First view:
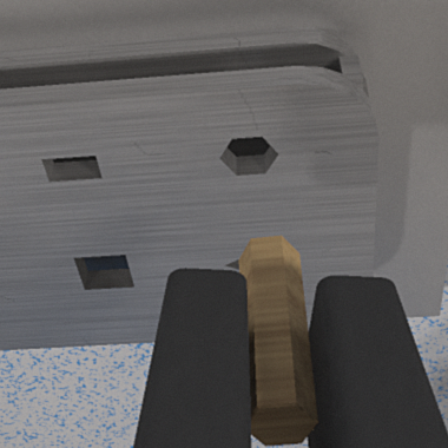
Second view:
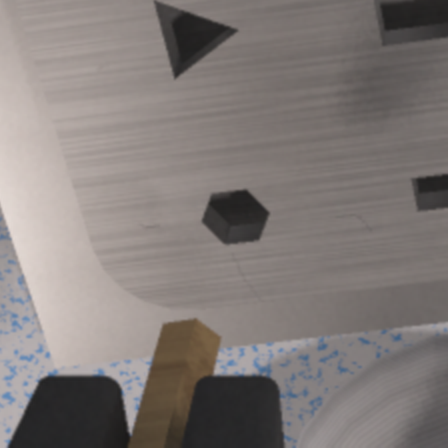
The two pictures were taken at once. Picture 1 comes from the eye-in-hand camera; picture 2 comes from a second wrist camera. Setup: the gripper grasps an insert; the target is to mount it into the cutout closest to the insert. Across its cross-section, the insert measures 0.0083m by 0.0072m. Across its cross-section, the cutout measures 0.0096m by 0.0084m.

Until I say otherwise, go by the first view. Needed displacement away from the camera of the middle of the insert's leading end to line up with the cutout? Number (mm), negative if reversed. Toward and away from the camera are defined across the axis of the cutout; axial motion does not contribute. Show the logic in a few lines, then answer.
The first view: tip at x=269, y=255, cutout at x=249, y=156
The second view: tip at x=188, y=340, cutout at x=235, y=217
Let g be the gap along the axis, d the offset away from the first view's camera, and s the offset to the right in the first view
s ≈ 2.2 mm
In the first view it looks 13.5 mm out along the axis: 0.69 g + 0.72 d - 0.01 s = 13.5
In the second view it looks 15.5 mm out along the axis: 0.57 g - 0.74 d + 0.35 s = 15.5
Solving: g = 22.4 mm, d = -2.7 mm
Final answer: +2.7
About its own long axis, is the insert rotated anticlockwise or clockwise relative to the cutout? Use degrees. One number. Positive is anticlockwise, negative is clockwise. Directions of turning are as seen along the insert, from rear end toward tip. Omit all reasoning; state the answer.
+3
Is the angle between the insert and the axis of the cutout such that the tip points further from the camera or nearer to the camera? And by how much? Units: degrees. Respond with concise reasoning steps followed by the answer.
Tip at x=269, y=255
20 mm back along its center line: x=277, y=380
If it were straight, that would be at x=277, y=392
The difference has a component of 11.0 px nearer to the camera
At about 4.61 px/mm, that's 11.0 / 4.61 = 2.4 mm
Its rear end leans asin(2.4 / 20) = 7° that way, so its tip points further from the camera
Final answer: Further, 7 deg
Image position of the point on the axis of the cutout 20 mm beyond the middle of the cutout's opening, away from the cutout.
x=253, y=254
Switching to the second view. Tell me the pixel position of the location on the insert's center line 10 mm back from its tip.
x=172, y=406
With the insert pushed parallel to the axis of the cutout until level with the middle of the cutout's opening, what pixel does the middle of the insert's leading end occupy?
x=223, y=235
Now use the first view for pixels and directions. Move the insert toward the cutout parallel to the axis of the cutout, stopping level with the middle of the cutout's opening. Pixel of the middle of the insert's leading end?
x=262, y=143
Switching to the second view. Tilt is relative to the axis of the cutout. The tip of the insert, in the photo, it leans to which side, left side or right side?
left
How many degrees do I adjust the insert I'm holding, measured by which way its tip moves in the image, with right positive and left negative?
3°
